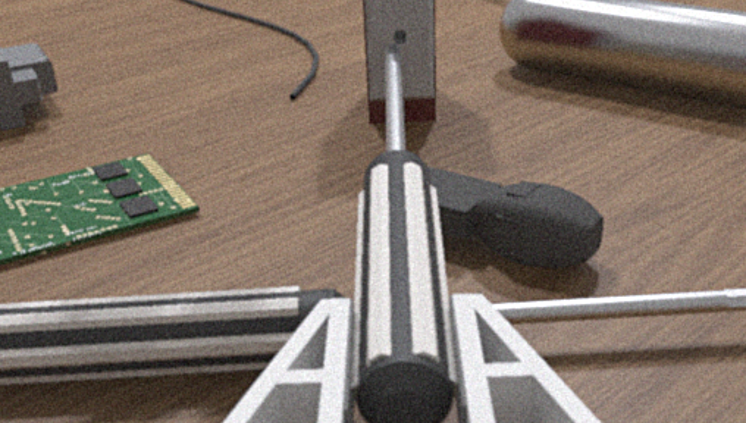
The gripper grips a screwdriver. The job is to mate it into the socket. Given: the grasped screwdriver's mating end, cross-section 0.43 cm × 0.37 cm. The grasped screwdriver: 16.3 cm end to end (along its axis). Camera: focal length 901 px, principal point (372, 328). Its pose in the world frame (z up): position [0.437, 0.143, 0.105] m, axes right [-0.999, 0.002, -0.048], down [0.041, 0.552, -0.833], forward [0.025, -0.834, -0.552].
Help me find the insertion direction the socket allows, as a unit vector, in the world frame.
[-0.01, -1.00, 0.00]
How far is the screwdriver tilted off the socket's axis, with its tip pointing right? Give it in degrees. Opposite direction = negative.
0
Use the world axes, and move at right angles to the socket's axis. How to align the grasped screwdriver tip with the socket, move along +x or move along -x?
-x
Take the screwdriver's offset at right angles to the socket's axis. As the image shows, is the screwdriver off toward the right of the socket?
No
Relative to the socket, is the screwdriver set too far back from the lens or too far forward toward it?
Too far back from the lens, 1.7 mm.
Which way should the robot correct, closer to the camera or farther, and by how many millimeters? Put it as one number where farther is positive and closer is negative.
-1.7 mm
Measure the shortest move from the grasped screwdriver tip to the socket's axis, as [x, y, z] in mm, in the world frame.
[-2.4, 0.0, 1.7]
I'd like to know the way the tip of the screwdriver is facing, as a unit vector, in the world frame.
[-0.01, -1.00, 0.03]
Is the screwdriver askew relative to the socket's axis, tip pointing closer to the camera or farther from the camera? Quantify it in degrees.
1 degree closer
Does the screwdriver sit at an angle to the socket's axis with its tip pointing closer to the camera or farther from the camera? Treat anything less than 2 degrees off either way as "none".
none
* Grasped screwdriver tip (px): (392, 50)
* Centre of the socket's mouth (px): (400, 37)
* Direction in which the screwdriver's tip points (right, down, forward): [0.01, -0.57, 0.82]
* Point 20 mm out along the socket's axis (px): (401, 57)
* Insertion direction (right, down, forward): [0.01, -0.55, 0.83]
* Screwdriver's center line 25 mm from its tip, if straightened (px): (393, 77)
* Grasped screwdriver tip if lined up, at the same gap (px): (400, 43)
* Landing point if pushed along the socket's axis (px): (392, 43)
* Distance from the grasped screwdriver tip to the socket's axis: 3.0 mm
